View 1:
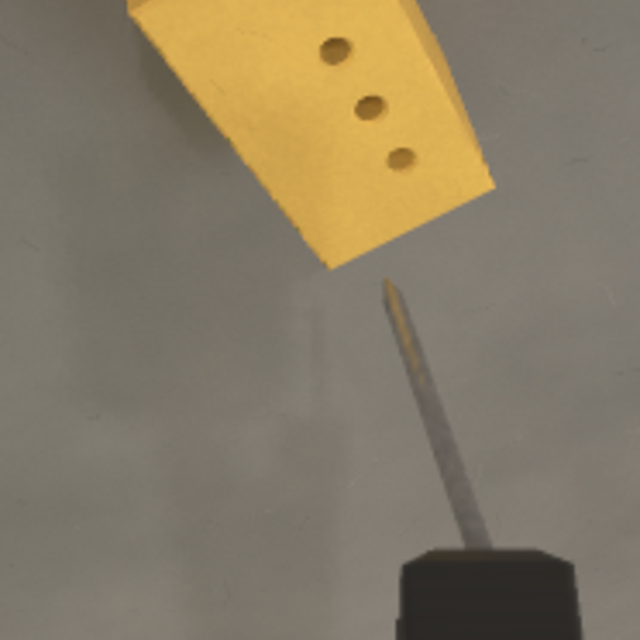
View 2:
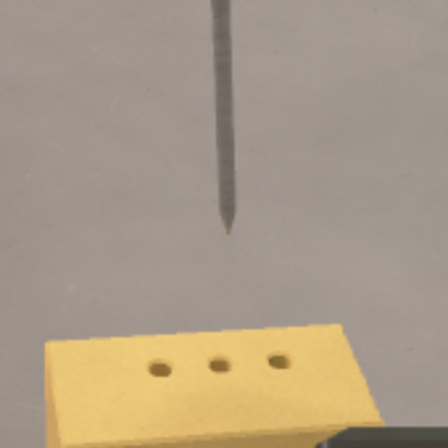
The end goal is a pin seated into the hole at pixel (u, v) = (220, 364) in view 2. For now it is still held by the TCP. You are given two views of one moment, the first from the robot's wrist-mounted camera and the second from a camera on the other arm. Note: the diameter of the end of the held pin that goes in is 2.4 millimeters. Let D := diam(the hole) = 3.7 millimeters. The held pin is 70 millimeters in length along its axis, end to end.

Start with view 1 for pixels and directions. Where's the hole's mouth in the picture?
(370,110)
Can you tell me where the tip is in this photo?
(386,278)
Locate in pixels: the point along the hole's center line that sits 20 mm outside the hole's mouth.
(407,227)
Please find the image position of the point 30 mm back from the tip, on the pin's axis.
(458,488)
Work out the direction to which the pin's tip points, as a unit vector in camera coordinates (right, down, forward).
[-0.19, -0.76, 0.62]
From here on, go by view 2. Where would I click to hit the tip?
(228,233)
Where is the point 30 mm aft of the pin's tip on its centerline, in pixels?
(221,35)
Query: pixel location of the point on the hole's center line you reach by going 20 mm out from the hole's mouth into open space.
(231,259)
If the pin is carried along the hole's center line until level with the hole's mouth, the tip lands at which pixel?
(214,379)
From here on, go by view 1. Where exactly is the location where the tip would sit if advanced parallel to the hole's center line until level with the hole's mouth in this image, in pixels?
(337,115)
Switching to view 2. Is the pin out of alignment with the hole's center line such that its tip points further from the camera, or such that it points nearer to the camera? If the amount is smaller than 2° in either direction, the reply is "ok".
ok
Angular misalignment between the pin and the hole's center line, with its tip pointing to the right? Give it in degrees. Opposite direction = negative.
+6
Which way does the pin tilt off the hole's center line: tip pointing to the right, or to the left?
right
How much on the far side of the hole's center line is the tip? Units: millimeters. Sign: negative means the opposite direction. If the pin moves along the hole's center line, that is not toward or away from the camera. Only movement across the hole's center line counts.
-4
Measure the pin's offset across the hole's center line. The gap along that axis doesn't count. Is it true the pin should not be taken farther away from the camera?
No
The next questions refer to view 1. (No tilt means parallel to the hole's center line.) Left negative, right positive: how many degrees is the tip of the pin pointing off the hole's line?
-2°
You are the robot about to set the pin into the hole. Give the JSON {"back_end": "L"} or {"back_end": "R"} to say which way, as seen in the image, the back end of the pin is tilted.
{"back_end": "R"}
